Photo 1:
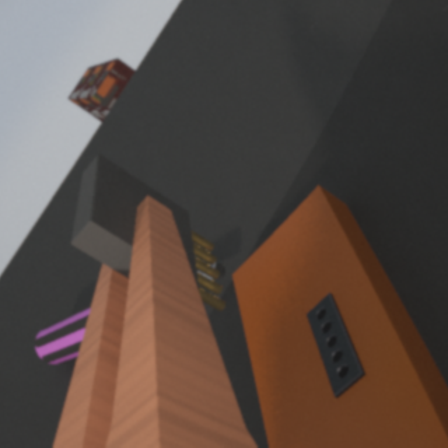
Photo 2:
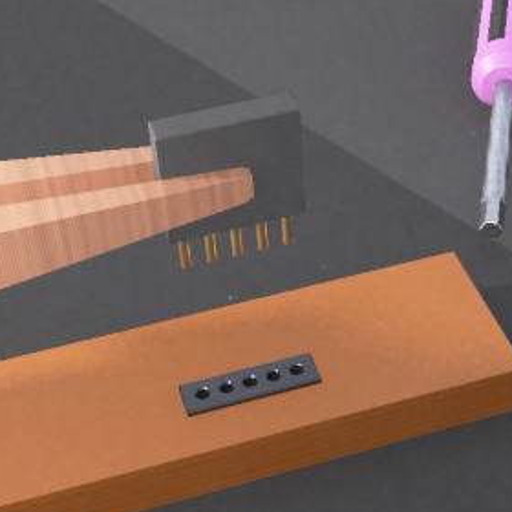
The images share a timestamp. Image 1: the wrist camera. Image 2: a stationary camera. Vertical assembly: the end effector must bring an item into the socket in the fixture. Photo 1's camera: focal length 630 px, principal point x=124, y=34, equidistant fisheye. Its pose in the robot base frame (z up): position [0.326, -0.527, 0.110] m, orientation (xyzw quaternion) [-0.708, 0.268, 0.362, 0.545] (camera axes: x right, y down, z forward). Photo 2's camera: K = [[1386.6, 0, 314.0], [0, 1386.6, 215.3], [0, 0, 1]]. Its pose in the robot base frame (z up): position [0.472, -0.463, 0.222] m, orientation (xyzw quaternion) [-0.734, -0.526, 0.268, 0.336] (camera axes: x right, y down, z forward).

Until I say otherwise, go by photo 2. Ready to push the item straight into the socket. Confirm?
Yes. It's lined up and straight, so push it straight in.
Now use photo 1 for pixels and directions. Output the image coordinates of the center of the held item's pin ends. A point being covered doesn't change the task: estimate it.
x=216, y=275
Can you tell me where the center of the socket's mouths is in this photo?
x=331, y=341
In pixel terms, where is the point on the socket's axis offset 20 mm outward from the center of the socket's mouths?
x=269, y=307
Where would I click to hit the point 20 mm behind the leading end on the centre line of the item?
x=138, y=227
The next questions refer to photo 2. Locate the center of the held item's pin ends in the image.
x=237, y=253
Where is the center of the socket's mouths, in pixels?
x=250, y=381
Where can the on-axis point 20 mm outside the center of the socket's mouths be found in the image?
x=243, y=310
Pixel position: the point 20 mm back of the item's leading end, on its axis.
x=229, y=170
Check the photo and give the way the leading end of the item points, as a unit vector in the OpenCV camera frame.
[0.04, 0.78, 0.63]
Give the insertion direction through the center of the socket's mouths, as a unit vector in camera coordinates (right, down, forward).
[0.04, 0.78, 0.63]
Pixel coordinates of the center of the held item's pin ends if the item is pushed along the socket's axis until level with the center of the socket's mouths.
x=250, y=382
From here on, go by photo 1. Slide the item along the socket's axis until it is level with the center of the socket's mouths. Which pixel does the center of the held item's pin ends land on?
x=332, y=340
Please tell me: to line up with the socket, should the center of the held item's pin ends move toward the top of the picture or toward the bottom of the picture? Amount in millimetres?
0.2 mm down
